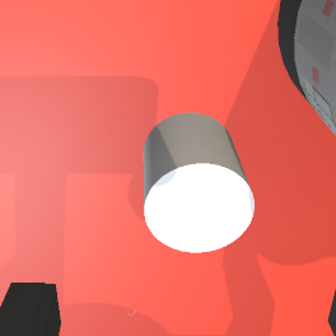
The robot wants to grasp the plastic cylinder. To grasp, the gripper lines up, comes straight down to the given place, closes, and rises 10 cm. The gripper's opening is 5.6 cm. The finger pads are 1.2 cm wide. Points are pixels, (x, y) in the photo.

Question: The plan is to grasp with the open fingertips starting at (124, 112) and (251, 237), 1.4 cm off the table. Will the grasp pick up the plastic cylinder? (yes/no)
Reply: yes
